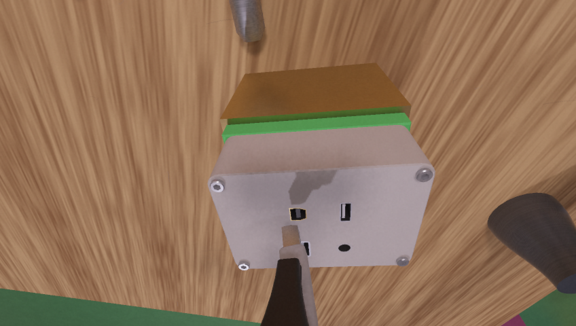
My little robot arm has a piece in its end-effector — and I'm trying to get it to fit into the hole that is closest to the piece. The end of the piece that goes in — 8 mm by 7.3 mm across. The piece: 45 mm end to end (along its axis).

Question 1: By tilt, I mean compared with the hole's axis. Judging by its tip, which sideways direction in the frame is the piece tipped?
Left
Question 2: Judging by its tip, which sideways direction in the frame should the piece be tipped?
Right
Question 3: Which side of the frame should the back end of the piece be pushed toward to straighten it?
Left
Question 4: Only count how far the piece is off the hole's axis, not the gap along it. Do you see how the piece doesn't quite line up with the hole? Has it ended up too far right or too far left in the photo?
It's ended up too far left.
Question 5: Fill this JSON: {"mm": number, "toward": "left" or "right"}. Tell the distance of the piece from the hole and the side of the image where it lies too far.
{"mm": 3.4, "toward": "left"}
